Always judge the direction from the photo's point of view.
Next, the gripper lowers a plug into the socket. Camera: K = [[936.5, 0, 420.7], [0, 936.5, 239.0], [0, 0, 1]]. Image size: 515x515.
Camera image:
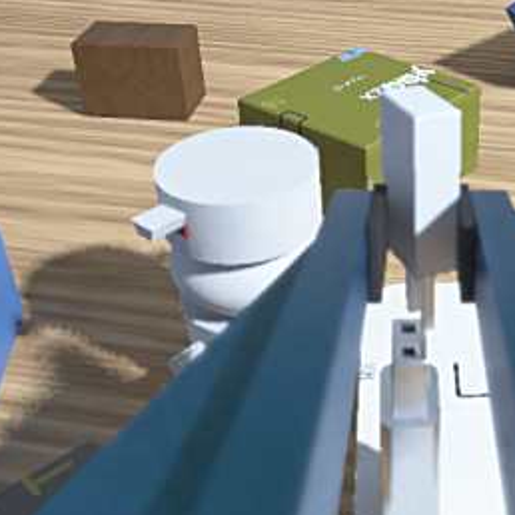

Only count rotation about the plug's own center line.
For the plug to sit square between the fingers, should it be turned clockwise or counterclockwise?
Clockwise
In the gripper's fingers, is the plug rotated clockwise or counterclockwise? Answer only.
Counterclockwise
